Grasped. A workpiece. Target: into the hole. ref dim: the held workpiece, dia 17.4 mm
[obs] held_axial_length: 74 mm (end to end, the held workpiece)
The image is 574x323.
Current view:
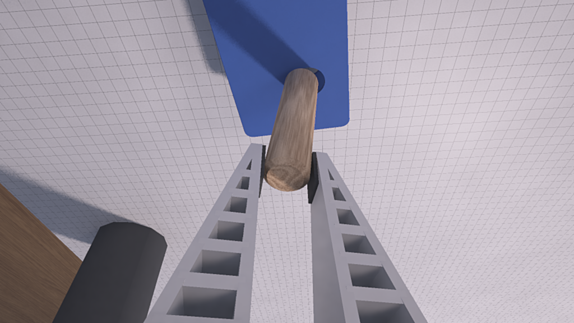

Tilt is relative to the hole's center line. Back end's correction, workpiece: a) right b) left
a
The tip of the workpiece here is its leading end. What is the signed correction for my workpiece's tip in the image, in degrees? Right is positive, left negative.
-6°
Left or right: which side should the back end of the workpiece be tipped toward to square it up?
Right
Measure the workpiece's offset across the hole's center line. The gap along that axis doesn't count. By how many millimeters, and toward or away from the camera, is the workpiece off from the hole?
1 mm toward the camera.
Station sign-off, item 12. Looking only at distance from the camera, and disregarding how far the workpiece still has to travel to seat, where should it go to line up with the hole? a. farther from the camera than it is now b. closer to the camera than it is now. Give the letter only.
a
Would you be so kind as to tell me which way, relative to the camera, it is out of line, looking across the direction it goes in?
Toward the camera
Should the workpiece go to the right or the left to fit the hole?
It should go to the right.
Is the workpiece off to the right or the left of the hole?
It's off to the left.
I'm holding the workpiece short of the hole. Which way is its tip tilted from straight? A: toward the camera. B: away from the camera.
B
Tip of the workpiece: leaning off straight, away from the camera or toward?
Away
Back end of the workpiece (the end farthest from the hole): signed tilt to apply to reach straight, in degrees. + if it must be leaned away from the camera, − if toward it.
6°
